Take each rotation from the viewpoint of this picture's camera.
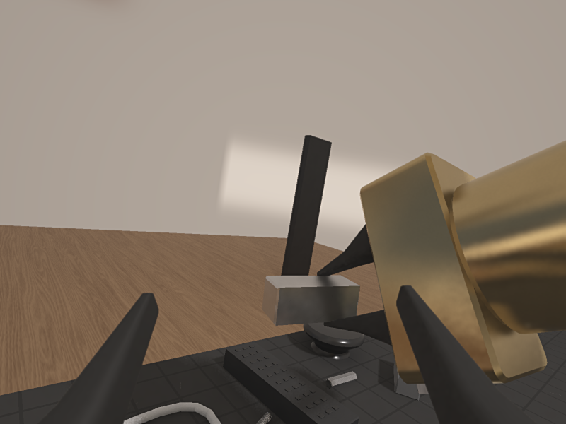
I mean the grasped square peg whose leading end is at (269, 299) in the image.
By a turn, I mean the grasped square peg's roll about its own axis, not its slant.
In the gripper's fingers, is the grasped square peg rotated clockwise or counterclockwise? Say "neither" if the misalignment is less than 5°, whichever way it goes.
Clockwise
